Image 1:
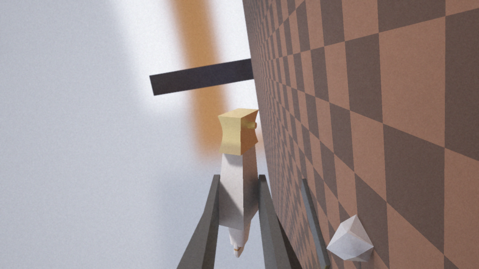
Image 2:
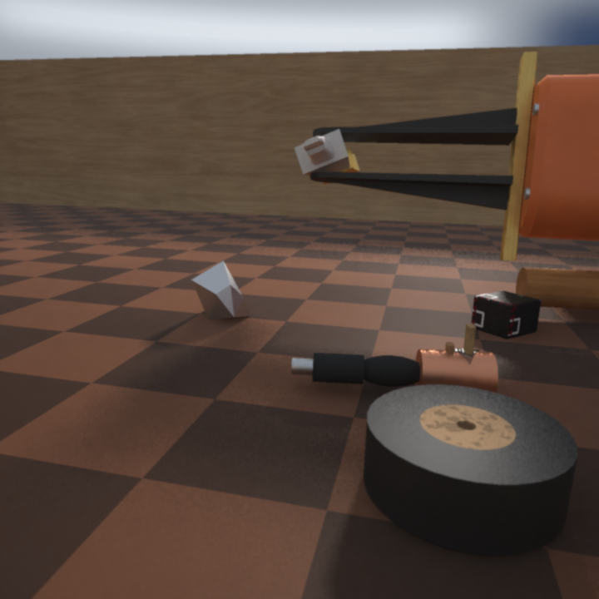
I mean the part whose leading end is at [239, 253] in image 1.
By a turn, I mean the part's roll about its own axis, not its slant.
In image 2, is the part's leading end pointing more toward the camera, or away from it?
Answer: Toward
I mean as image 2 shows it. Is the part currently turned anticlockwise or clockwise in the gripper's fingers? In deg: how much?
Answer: Anticlockwise, 23 degrees
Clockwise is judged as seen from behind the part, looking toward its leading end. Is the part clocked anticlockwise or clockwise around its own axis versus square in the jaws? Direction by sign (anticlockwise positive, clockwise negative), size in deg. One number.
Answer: -23
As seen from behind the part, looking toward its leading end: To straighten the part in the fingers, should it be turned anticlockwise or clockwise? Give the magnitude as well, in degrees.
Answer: Anticlockwise, 23 degrees
